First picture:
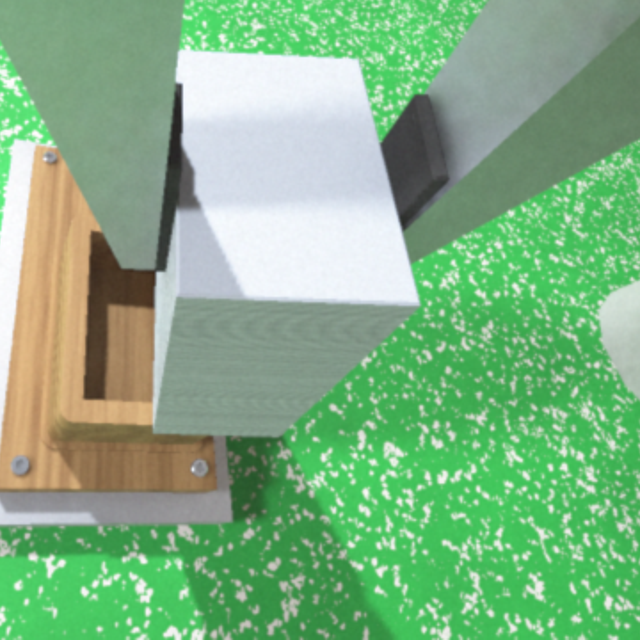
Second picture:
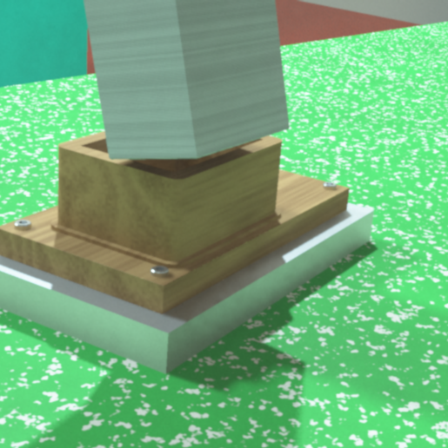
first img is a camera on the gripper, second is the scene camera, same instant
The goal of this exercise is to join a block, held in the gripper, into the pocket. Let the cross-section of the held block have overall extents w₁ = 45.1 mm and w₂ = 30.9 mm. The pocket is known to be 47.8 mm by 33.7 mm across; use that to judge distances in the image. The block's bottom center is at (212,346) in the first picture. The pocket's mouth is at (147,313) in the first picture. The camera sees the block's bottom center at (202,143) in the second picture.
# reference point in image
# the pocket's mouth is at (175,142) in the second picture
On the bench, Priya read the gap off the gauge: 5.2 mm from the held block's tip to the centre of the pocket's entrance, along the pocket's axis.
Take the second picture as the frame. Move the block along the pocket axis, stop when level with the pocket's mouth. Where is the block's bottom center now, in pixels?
(201,161)

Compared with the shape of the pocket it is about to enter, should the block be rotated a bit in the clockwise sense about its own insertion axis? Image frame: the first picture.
No

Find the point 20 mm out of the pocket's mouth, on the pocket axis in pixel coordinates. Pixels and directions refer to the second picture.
(179,77)

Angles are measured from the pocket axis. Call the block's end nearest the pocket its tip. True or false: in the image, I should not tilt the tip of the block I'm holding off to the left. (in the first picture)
False

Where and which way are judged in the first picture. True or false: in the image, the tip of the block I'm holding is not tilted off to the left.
True

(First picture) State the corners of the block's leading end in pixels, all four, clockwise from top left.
(156,268), (263,272), (278,437), (152,433)

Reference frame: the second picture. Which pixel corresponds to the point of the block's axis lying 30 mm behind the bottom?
(188,37)

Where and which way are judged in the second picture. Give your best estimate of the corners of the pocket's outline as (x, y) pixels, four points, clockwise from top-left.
(80,145), (176,117), (263,139), (174,172)

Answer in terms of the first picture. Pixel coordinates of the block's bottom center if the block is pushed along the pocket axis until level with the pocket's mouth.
(205,352)

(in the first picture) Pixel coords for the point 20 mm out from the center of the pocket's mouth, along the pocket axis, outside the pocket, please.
(170,283)

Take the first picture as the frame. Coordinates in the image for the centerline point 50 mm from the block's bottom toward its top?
(246,255)

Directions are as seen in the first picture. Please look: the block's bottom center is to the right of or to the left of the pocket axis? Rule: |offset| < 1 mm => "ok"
right

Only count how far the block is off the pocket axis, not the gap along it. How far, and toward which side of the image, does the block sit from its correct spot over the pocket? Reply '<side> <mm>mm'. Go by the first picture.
right 16.6mm

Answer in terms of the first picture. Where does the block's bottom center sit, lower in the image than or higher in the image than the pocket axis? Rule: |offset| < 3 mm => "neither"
lower

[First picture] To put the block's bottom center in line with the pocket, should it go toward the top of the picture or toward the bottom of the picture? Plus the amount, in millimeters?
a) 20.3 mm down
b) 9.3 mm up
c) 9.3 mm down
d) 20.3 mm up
b
